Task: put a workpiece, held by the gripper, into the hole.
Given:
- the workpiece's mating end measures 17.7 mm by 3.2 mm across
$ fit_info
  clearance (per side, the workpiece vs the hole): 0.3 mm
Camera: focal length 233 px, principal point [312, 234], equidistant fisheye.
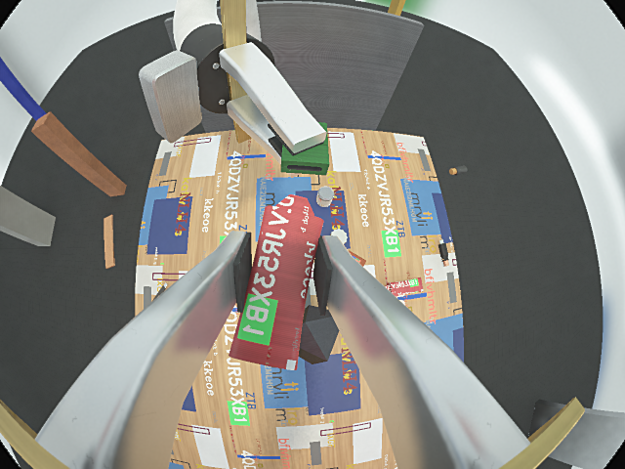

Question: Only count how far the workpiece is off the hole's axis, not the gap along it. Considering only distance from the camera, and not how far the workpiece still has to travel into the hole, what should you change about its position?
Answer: Move it farther from the camera

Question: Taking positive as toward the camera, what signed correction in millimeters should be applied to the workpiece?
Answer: -4 mm

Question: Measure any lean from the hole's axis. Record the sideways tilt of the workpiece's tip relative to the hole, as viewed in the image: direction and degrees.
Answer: Right, 10°

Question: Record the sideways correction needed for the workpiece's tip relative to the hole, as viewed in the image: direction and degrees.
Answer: Left, 10°

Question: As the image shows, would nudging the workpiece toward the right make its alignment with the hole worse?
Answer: No

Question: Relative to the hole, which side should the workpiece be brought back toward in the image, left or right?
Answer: Right
